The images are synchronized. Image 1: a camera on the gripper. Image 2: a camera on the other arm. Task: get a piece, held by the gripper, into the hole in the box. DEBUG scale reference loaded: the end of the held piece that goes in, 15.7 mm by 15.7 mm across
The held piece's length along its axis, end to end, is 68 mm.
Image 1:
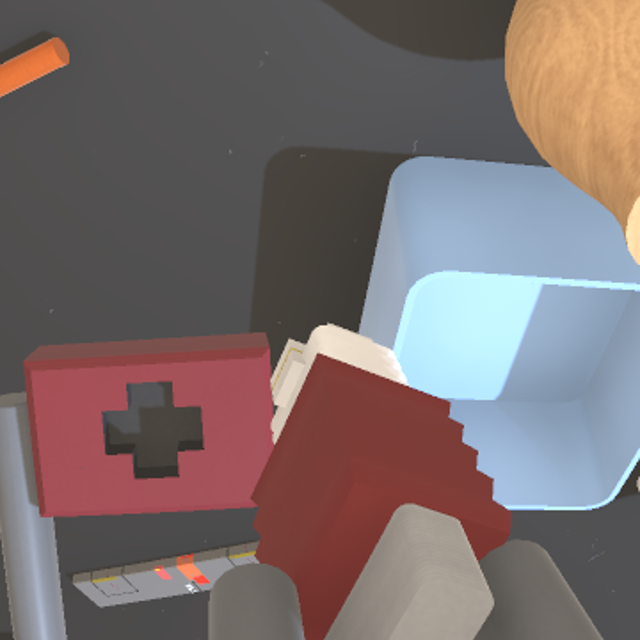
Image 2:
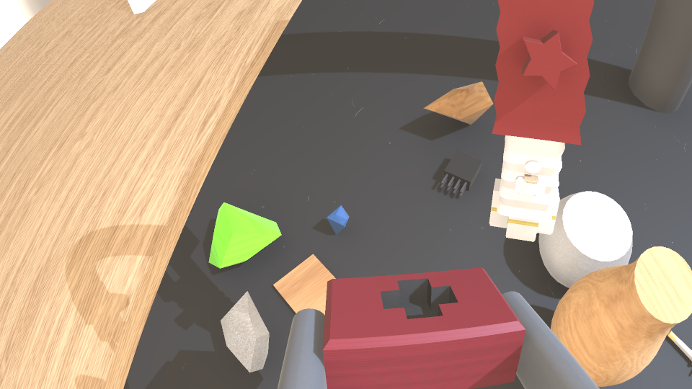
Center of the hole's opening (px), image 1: (152, 430)
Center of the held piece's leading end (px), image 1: (327, 375)
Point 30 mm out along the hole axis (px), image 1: (137, 489)
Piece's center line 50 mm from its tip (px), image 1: (380, 560)
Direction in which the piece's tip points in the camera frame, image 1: [0.00, -0.30, 0.95]
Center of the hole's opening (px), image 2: (418, 297)
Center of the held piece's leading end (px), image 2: (521, 223)
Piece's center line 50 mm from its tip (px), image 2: (541, 9)
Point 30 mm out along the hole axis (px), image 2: (419, 162)
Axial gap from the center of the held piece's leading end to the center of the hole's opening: 12 mm
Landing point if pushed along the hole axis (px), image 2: (516, 265)
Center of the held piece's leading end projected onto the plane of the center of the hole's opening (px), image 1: (320, 361)
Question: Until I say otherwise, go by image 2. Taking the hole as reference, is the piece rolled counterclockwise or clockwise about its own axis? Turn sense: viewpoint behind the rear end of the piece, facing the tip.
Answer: Clockwise
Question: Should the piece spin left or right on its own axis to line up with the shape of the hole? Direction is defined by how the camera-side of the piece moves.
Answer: Right
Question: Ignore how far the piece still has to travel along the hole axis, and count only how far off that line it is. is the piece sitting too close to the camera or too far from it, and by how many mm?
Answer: too far from the camera, 18 mm
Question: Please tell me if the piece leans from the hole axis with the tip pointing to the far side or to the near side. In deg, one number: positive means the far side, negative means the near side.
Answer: 10
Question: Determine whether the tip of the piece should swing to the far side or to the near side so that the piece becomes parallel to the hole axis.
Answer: Near side
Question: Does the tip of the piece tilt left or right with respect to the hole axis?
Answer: Left
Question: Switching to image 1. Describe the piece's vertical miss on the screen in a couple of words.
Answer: Too far up
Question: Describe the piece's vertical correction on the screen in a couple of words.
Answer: Move it down
